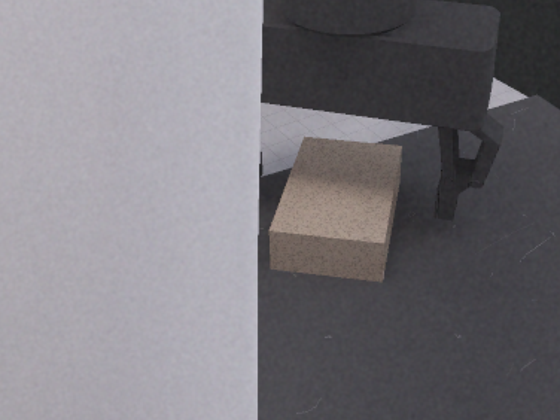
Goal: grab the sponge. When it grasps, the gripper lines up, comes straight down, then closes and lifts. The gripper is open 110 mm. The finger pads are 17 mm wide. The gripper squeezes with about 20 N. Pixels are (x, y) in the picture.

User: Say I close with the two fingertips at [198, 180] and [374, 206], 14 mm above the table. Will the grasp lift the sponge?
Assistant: No.
